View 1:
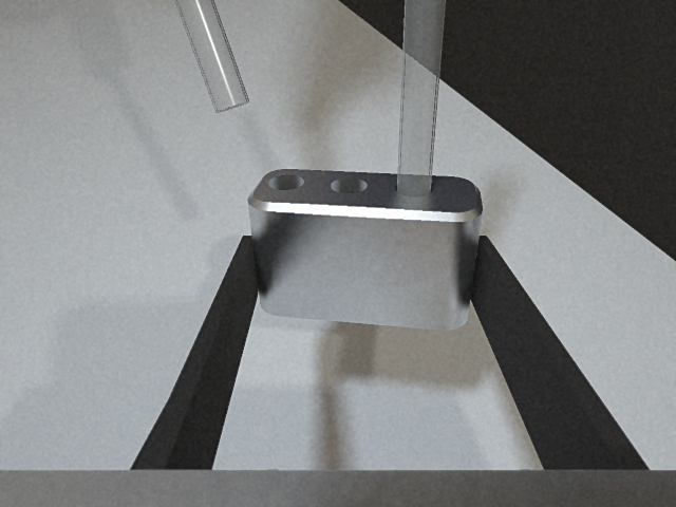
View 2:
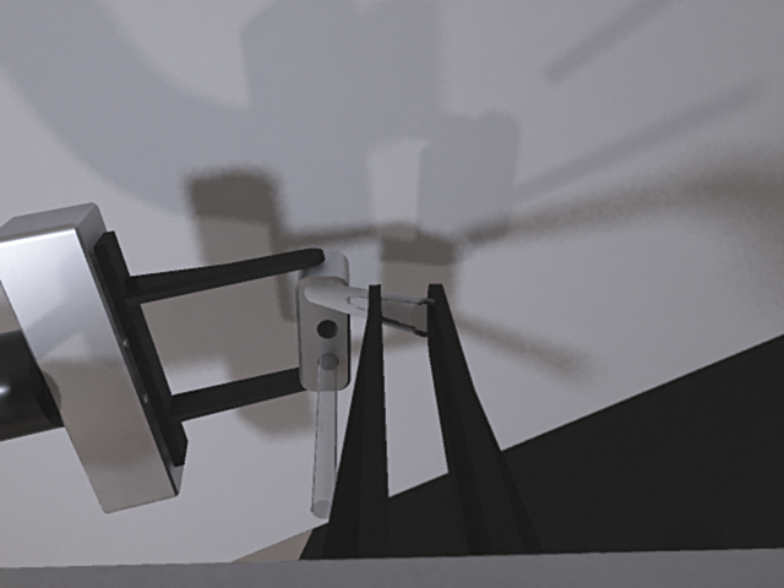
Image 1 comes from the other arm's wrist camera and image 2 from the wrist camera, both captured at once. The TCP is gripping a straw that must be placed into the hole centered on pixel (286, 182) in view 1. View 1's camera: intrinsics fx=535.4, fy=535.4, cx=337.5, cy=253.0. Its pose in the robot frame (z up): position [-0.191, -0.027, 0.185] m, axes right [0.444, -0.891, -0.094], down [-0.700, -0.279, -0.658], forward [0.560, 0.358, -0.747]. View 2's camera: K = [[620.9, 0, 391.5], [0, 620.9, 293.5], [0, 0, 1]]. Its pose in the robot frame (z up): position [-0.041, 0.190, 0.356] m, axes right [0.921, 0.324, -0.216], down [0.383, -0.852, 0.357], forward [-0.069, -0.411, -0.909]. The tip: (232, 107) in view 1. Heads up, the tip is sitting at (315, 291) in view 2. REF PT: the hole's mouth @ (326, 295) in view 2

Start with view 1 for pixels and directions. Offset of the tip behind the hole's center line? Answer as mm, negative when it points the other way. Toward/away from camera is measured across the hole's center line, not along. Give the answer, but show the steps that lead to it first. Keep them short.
View 1: tip at (232, 107), hole at (286, 182)
View 2: tip at (315, 291), hole at (326, 295)
Let g be the gap along the axis, d the offset away from view 1's camera, and s the offset to the right in view 1
s ≈ -12.9 mm
In view 1 it looks 21.2 mm out along the axis: 0.91 g + 0.41 d + 0.02 s = 21.2
In view 2 it looks -5.3 mm across the axis (right is positive): 0.93 d + 0.38 s = -5.3
Solving: g = 23.8 mm, d = -0.4 mm
Final answer: -0.4
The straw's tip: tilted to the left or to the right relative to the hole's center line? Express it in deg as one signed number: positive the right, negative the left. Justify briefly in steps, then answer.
Tip at (232, 107)
20 mm back along its center line: (205, 32)
If it were straight, that would be at (223, 28)
The difference has a component of 19.1 px to the left
At about 3.93 px/mm, that's 19.1 / 3.93 = 4.9 mm
Its back end leans asin(4.9 / 20) = 14° that way, so its tip points to the right
Final answer: 14
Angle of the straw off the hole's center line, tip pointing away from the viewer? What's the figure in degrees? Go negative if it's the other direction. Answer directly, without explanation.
-20
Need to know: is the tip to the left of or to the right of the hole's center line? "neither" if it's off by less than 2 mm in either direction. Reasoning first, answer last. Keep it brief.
Tip at (232, 107), hole at (286, 182)
Gap along the axis ≈ 23.7 mm
Pushed straight in, it lands at (242, 186)
Its miss has a component of 43.5 px to the left
Scale that way ≈ 3.38 px/mm
Offset = 43.5 / 3.38 = 12.9 mm
Final answer: Left
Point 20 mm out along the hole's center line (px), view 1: (280, 116)
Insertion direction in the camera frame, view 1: [0.02, 0.85, 0.53]
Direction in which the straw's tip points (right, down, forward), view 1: [0.31, 0.92, 0.23]
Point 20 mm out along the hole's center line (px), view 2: (325, 312)
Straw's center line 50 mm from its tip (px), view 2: (341, 298)
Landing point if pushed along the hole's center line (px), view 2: (316, 273)
